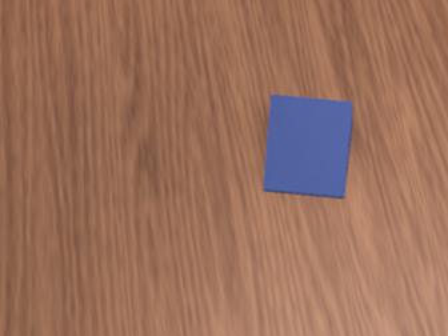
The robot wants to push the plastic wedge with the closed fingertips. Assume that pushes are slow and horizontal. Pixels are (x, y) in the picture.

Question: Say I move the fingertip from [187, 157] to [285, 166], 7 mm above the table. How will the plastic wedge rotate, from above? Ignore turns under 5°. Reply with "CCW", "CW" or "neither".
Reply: CCW
